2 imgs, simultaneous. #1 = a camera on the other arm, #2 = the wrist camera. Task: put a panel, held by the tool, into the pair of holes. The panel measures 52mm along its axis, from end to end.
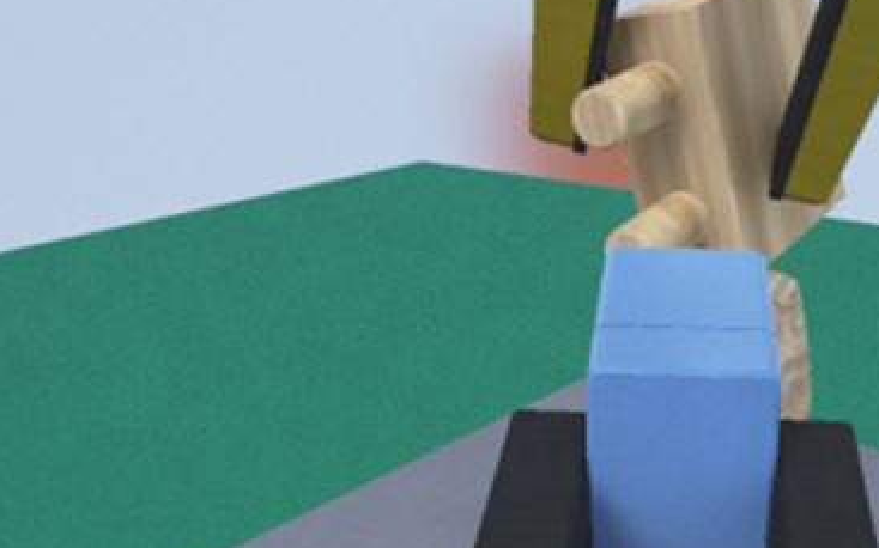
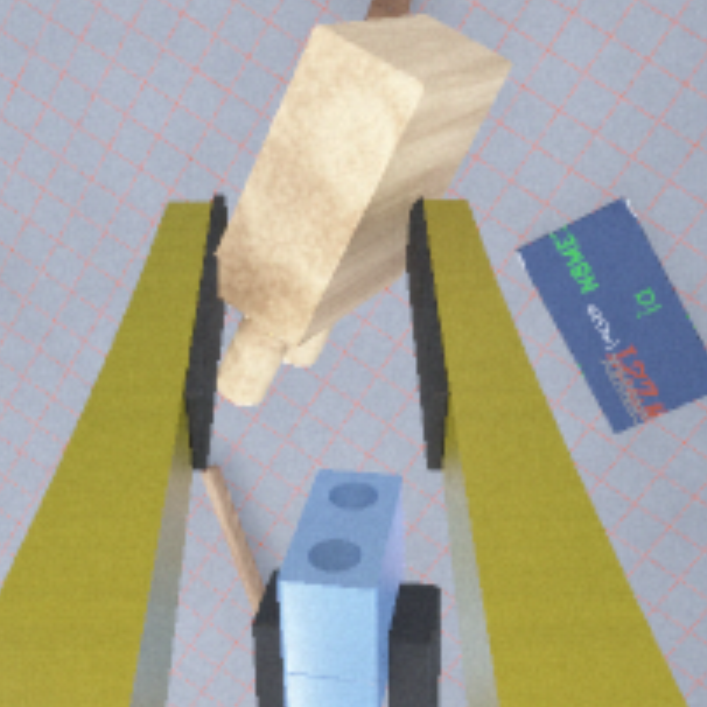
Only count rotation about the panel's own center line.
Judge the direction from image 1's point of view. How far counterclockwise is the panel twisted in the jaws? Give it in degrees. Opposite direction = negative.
28
